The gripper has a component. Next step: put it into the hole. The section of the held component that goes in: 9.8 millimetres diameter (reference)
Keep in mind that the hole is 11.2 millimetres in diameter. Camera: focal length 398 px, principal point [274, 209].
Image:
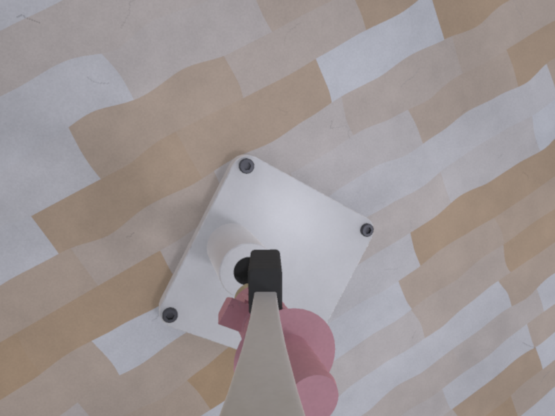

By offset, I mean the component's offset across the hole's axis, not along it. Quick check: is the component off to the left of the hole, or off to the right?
It's off to the left.
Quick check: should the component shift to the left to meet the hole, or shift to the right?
It should shift to the right.
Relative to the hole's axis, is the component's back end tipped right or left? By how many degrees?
0 degrees
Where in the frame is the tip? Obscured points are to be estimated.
[249, 297]
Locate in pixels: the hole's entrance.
[248, 271]
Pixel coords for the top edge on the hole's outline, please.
[247, 256]
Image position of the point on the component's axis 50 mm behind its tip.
[309, 396]
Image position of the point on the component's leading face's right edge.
[263, 295]
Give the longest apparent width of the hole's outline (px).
30 px
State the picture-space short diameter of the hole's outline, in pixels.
27 px
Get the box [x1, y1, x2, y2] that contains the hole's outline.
[233, 256, 262, 285]
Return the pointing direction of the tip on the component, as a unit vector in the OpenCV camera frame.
[-0.30, -0.18, 0.94]
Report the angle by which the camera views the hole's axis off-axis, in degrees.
24 degrees
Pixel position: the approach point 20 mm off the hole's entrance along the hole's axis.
[262, 291]
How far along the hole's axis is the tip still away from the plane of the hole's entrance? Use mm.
23.1 mm
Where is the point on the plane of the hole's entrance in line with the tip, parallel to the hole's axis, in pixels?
[234, 272]
